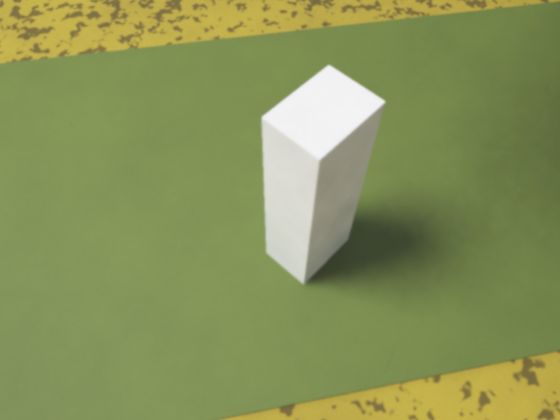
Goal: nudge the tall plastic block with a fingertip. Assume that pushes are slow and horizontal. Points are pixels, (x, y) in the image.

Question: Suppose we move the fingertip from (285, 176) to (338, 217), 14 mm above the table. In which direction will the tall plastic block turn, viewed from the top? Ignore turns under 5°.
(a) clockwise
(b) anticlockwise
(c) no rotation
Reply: a
